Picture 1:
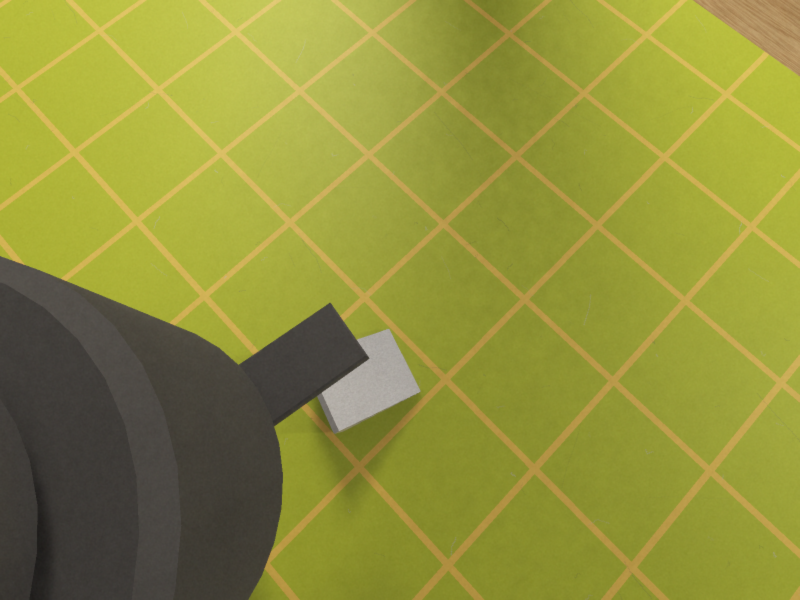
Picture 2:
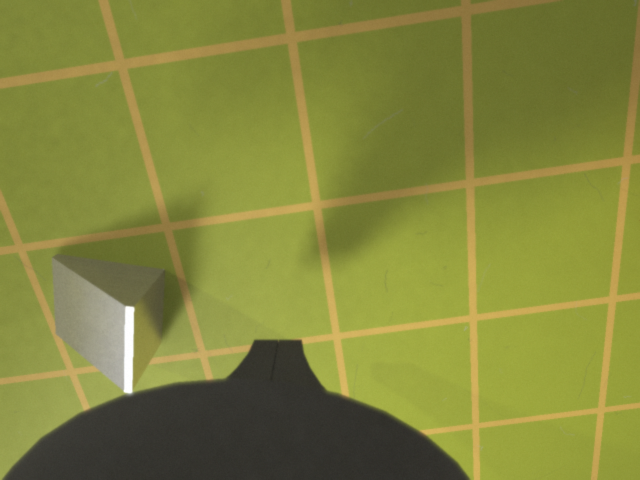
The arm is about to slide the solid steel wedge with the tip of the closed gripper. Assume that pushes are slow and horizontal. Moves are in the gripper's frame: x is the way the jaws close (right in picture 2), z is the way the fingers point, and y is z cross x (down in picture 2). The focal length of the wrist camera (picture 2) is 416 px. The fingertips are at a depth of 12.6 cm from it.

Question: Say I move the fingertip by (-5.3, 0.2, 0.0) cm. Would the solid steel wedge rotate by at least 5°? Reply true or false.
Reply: true
